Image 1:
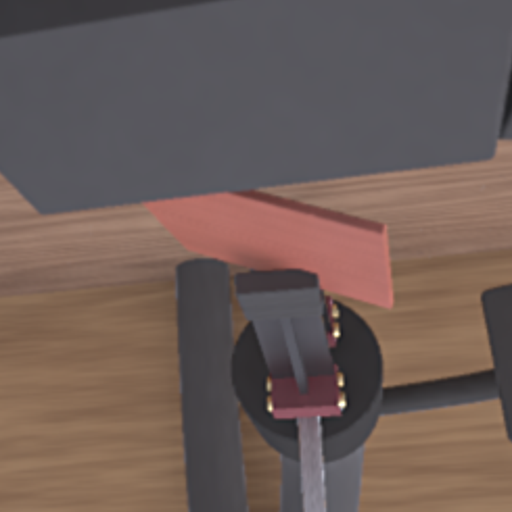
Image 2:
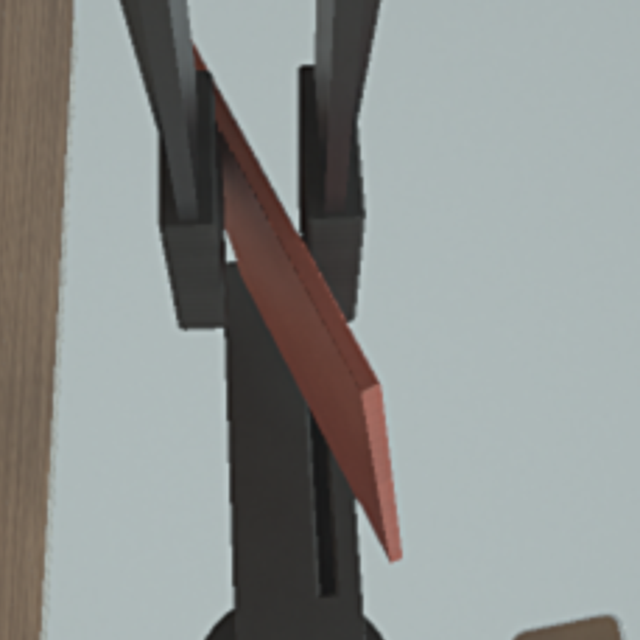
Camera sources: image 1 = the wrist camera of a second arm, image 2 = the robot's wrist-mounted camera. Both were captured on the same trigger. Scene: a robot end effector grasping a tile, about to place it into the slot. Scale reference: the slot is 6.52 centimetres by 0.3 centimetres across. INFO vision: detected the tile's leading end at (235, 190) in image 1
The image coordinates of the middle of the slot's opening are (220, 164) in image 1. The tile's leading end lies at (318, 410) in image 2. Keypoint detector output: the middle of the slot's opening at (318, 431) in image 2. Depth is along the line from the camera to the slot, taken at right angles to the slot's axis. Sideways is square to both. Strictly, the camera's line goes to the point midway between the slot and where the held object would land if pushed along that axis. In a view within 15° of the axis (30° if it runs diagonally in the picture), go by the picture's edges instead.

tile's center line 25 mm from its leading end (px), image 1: (255, 223)
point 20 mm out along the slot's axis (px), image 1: (239, 206)
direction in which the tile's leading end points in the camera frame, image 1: [-0.23, -0.23, -0.95]
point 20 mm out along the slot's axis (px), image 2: (320, 391)
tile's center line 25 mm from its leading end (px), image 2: (303, 355)
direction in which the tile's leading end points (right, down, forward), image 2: [0.16, 0.30, 0.94]
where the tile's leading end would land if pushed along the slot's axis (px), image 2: (316, 434)
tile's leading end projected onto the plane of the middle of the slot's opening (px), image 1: (223, 162)
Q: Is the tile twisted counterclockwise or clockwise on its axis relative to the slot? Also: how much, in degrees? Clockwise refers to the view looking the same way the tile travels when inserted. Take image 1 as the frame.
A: 22° counterclockwise
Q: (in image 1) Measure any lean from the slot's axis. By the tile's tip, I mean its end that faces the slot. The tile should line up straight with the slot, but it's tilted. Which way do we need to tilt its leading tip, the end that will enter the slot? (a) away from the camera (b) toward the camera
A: a
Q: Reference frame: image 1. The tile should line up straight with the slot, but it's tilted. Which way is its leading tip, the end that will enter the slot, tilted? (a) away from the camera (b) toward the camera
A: b
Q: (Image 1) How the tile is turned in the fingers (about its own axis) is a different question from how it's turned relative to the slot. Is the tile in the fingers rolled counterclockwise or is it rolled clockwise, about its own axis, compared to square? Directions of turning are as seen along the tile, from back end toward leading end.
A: counterclockwise
